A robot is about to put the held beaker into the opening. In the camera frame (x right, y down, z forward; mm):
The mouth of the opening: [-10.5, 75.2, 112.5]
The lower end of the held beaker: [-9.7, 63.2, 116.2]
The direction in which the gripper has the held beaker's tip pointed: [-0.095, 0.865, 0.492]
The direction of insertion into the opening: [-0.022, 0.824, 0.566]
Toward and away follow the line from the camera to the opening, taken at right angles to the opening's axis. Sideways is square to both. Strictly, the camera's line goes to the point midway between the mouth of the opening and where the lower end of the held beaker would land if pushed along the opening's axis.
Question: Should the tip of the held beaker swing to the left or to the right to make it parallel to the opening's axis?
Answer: right

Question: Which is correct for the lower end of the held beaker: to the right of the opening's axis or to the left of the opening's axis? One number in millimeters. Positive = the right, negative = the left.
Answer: 1.9

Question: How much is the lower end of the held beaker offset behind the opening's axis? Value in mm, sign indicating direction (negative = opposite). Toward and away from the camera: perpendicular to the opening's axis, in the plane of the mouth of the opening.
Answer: 9.7

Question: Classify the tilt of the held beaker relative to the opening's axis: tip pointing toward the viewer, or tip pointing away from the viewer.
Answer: toward
